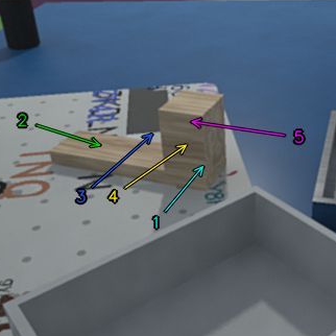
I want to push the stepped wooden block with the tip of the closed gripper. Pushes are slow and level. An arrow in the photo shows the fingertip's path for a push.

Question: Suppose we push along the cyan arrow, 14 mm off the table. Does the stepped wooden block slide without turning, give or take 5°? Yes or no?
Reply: No
